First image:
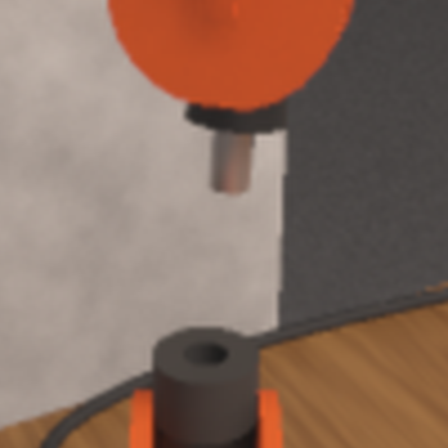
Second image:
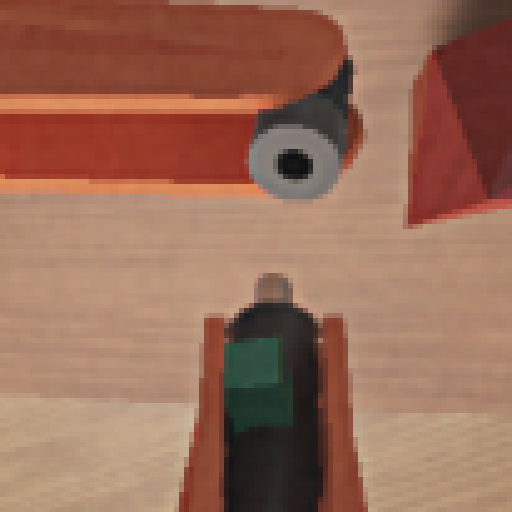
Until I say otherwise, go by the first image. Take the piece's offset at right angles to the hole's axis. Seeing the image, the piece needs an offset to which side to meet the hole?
The left
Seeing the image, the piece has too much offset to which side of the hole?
The right
